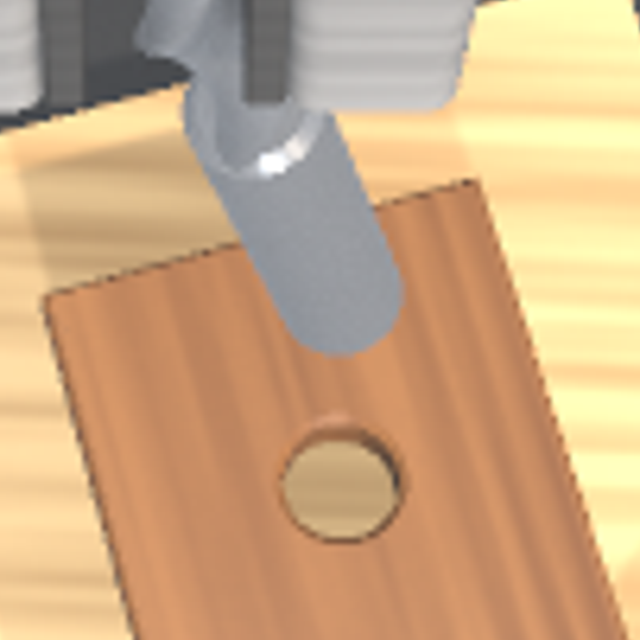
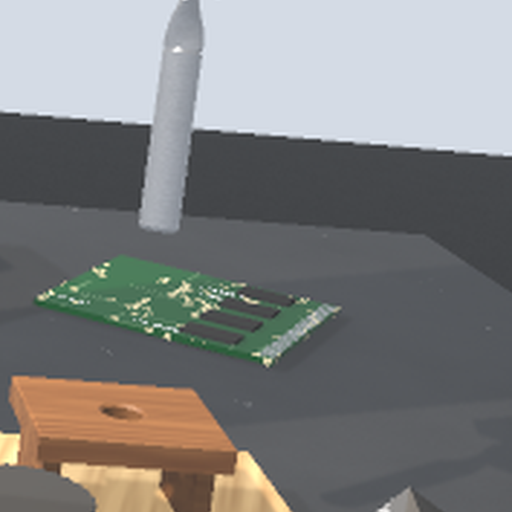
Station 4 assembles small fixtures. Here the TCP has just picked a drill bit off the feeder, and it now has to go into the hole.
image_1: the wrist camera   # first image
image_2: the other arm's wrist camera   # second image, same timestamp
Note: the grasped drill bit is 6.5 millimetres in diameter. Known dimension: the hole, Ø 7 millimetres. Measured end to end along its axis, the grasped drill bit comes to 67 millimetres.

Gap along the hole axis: 31.1 mm
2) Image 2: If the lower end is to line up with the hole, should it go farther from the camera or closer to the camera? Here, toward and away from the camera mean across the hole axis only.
Closer
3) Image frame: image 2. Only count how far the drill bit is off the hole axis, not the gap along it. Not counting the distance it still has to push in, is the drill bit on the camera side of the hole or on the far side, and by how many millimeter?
On the far side, 1.2 mm.
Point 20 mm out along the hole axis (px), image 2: [138, 296]
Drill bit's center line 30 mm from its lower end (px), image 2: [182, 50]
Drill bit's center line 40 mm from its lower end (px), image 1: [213, 23]
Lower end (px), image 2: [158, 230]
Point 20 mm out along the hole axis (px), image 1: [356, 387]
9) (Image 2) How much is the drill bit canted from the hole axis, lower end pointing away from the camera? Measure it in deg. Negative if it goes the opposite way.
-10
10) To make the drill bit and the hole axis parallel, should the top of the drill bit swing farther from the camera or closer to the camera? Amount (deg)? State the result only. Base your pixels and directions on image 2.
Closer, 10°
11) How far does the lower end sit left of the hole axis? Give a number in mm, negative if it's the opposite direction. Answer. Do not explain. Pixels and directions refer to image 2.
-1.7
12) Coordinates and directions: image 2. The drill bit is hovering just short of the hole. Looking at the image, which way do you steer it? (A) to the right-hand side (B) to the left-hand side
B
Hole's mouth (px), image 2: [123, 411]
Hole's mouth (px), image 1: [341, 478]
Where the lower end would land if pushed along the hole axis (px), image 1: [320, 451]
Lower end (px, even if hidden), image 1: [342, 298]
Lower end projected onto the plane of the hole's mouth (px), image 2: [133, 410]
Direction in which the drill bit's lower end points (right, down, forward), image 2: [-0.14, 0.99, -0.03]
